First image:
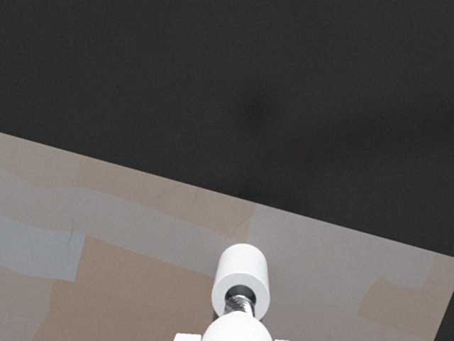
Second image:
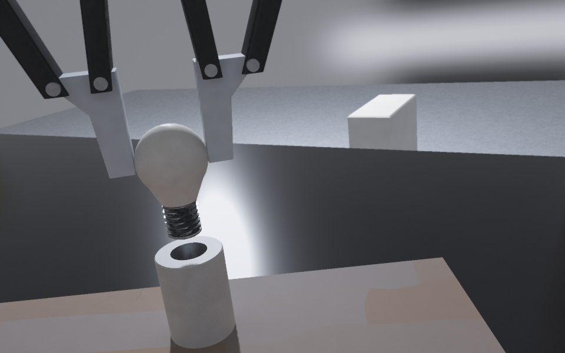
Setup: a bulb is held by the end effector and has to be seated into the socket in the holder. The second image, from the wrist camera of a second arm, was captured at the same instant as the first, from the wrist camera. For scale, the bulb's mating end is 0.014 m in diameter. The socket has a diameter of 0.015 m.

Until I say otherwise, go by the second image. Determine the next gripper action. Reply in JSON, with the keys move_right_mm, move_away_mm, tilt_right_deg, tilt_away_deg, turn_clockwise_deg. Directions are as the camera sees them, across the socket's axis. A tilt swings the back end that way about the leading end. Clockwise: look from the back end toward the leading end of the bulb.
{"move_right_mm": 0.1, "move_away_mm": 0.1, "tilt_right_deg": 0, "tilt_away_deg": 0, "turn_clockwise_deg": 0}
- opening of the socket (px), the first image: [240, 299]
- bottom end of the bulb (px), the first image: [239, 309]
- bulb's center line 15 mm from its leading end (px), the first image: [238, 328]
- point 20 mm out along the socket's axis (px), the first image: [238, 323]
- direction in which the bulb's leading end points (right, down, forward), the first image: [0.06, -0.16, 0.99]
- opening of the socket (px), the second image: [188, 251]
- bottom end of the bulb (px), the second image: [185, 232]
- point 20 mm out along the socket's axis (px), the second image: [180, 205]
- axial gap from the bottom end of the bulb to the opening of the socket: 8 mm
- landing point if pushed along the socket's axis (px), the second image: [188, 251]
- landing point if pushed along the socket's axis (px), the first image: [240, 299]
